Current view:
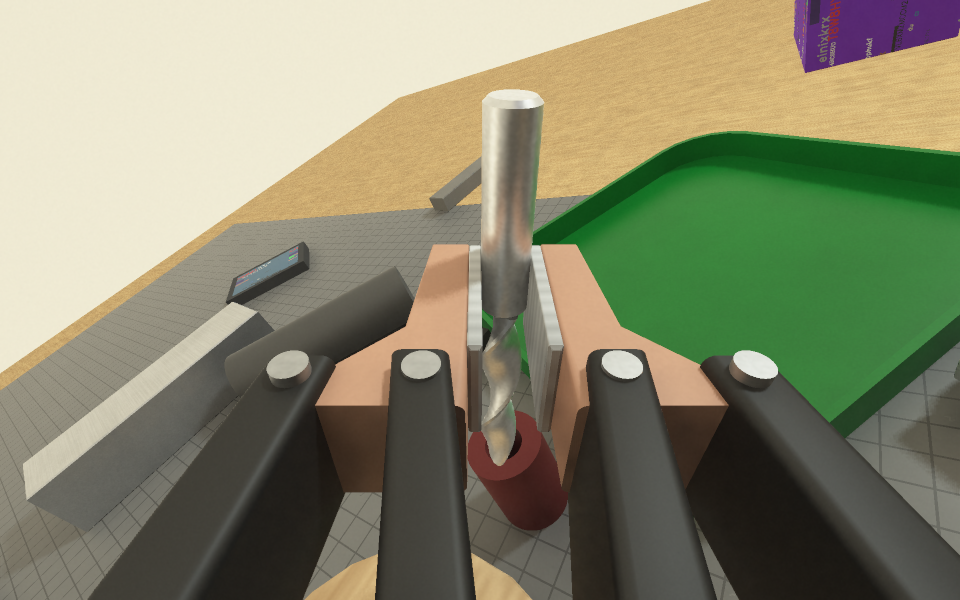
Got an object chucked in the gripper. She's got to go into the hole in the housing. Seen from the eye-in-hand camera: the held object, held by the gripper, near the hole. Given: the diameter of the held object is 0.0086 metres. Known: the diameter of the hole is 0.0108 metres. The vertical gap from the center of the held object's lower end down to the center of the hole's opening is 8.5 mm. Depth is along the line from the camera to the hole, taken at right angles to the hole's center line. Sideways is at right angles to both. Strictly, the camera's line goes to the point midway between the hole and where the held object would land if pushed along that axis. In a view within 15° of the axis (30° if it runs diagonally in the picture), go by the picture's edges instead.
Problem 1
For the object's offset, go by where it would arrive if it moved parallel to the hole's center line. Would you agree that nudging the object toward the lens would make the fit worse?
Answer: Yes

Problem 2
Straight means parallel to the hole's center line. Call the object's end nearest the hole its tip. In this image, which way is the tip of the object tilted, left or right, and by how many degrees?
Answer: Left, 19.8 degrees

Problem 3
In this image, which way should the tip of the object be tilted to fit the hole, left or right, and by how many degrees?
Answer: Right, 19.8 degrees
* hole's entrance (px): (503, 443)
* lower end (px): (496, 450)
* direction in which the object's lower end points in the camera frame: [0.00, 0.80, 0.60]
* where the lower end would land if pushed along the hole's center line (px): (508, 469)
